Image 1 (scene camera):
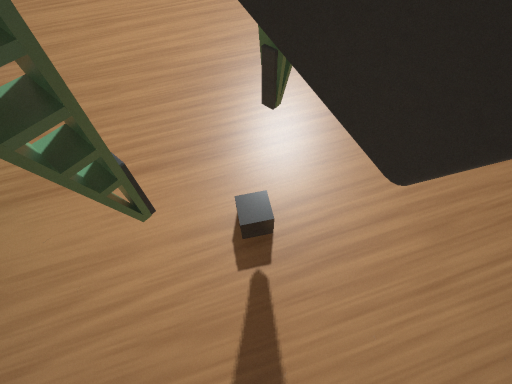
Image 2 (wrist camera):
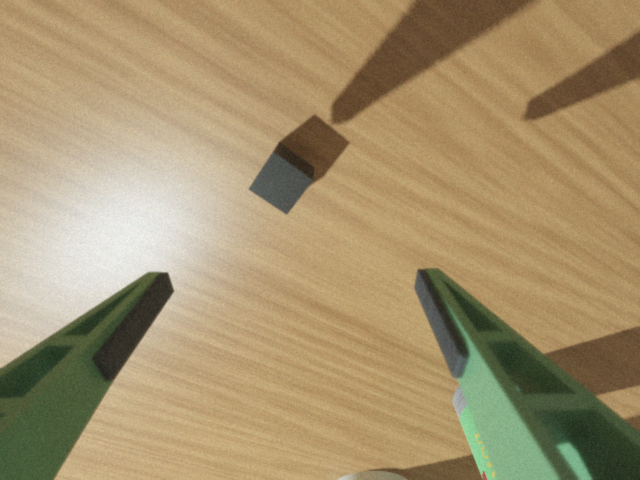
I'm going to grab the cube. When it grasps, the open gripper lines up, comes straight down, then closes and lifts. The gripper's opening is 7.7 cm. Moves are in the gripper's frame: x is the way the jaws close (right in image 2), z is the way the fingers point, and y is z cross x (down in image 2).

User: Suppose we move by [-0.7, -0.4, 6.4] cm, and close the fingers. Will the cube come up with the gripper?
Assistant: No.

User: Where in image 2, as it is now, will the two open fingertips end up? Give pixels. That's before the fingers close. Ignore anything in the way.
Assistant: [213, 195] and [366, 193]

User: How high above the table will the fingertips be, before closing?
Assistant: 0.6 cm
